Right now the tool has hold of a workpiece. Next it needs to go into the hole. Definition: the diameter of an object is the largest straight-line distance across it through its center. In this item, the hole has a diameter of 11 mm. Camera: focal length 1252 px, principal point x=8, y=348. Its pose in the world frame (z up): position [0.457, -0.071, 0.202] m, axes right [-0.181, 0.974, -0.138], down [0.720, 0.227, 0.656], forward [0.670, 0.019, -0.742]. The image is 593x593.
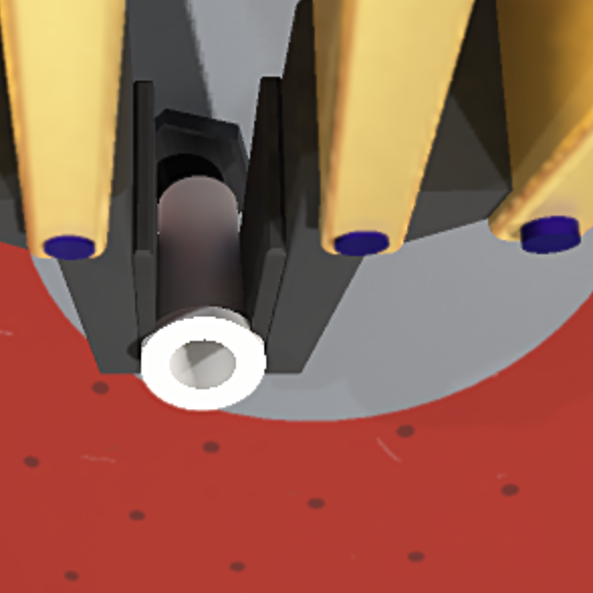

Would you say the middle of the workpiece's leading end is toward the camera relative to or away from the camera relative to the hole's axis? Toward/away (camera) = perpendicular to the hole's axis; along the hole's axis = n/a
toward
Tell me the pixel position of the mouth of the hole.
x=184, y=186
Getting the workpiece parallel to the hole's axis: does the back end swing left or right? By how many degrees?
left, 3 degrees
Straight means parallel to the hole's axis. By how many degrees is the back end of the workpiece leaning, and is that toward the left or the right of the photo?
3°, toward the right.
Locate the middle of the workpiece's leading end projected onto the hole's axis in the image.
x=181, y=230
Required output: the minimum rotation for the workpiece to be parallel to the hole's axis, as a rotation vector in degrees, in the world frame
[2, 1, 0]
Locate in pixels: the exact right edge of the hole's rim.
x=224, y=188
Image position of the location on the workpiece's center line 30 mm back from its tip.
x=202, y=360
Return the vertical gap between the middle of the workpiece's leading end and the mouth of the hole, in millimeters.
10.5 mm
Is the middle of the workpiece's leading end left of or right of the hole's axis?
right
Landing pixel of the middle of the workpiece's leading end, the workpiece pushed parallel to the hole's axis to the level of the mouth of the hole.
x=199, y=165
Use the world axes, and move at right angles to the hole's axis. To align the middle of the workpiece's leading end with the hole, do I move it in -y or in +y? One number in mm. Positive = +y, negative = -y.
-1.0
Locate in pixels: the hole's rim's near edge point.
x=186, y=153
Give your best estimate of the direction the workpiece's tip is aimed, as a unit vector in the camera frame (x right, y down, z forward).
[0.09, -0.66, 0.75]
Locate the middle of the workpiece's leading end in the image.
x=197, y=209
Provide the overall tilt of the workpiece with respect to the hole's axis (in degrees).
3 degrees
